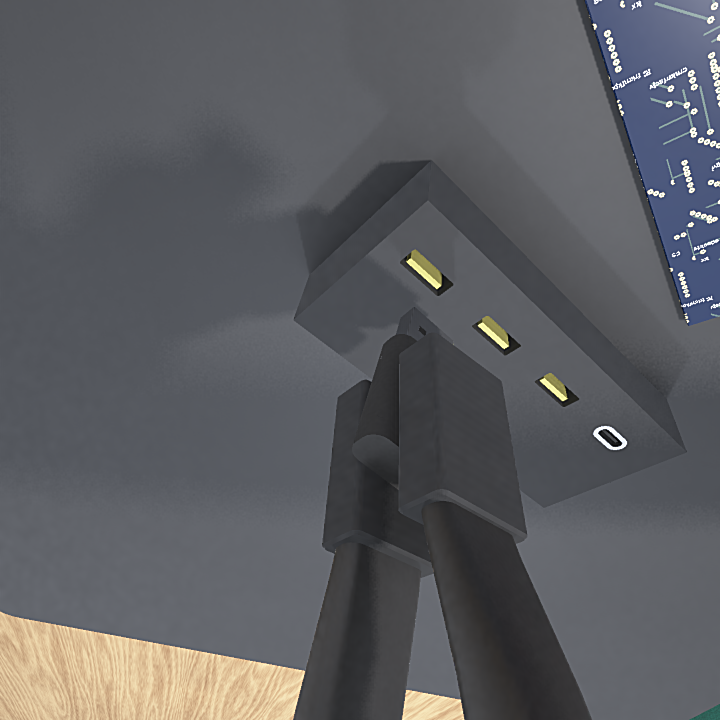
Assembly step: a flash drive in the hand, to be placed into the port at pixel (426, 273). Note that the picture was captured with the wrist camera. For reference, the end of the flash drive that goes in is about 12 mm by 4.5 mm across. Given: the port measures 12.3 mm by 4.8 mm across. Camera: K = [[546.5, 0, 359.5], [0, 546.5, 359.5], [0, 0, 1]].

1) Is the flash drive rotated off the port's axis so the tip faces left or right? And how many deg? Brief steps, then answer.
Tip at (427, 329)
30 mm back along its center line: (406, 427)
If it were straight, that would be at (420, 437)
The difference has a component of 14.0 px left
At about 5.79 px/mm, that's 14.0 / 5.79 = 2.4 mm
Its back end leans asin(2.4 / 30) = 5° that way, so its tip points right
Answer: Right, 5 deg
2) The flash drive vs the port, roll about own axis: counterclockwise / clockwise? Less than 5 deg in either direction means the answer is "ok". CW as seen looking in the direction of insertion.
ok
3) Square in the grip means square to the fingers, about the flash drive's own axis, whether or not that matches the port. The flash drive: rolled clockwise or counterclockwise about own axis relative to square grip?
Counterclockwise
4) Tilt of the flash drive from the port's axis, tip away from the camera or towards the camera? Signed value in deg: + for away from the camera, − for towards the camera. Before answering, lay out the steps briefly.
If it were straight, the flash drive would be seen about 39° from end-on
It's seen about 35° from end-on
Its back end leans 39 - 35 = 4° towards the camera, so its tip points away from the camera
Answer: +4
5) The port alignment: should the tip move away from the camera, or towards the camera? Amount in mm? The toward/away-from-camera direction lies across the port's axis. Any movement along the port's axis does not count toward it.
Towards, 8.3 mm
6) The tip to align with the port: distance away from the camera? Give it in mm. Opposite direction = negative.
-8.3
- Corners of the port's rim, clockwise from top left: (398, 262), (415, 248), (454, 284), (438, 296)
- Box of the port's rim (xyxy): [398, 248, 454, 296]
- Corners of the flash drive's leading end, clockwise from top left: (399, 317), (414, 305), (454, 341), (439, 351)
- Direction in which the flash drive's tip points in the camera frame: [0.21, -0.61, 0.76]
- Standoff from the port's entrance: 8.9 mm
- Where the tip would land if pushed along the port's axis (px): (429, 304)
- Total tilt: 6 deg
